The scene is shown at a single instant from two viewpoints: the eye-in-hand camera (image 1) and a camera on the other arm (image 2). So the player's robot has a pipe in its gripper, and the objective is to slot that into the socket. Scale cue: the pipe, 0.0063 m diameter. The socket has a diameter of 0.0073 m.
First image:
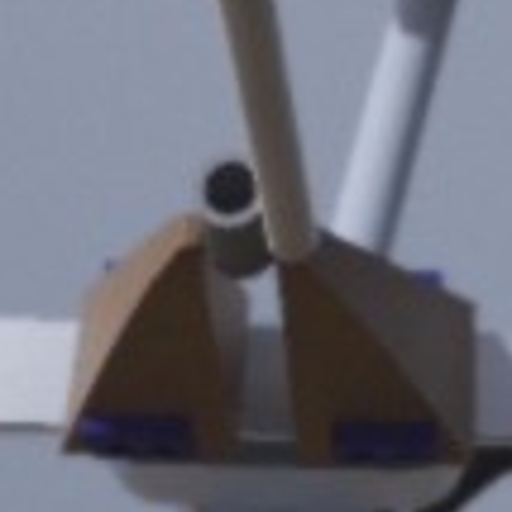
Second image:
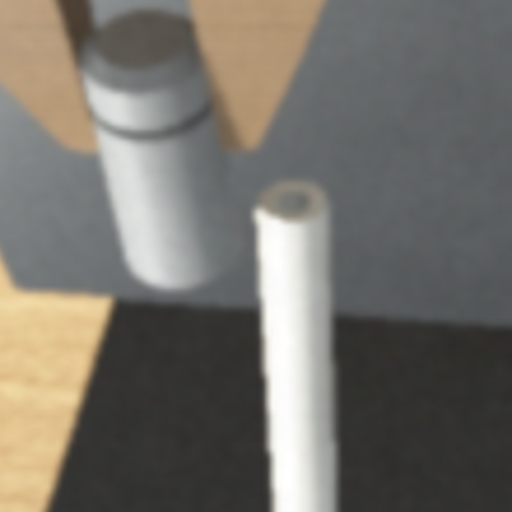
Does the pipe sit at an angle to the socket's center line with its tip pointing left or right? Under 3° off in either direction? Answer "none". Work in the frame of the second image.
Right
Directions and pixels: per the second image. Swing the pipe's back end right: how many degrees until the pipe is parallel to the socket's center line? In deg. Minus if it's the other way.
+4
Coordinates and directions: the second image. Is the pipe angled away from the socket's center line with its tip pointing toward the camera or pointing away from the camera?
Away
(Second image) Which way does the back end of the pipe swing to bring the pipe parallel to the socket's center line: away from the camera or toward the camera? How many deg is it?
7° away
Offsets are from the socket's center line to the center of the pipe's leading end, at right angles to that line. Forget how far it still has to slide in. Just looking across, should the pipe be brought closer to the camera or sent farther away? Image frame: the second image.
closer
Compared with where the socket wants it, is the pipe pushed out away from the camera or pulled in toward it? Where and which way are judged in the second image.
Pushed out
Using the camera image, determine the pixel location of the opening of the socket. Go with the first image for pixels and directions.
(230, 187)
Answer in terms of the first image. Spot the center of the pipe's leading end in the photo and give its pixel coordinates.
(293, 238)
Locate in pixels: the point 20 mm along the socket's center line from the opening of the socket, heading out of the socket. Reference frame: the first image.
(216, 130)
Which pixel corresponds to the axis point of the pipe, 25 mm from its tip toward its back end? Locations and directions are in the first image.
(273, 141)
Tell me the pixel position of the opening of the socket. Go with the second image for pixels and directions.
(184, 245)
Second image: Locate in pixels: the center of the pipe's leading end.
(292, 202)
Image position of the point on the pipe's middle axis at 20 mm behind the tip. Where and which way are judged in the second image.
(299, 359)
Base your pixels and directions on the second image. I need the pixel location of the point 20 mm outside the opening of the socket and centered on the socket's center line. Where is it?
(212, 385)
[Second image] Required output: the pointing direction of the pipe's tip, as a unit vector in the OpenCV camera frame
[0.04, -0.78, -0.62]
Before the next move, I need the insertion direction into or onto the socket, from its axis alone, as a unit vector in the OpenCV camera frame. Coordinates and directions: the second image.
[-0.01, -0.70, -0.72]
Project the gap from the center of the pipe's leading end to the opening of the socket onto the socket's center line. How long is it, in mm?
1.5 mm
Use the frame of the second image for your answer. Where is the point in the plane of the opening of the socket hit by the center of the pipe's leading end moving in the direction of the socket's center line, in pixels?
(291, 190)
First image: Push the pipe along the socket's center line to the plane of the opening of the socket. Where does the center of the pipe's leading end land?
(293, 242)
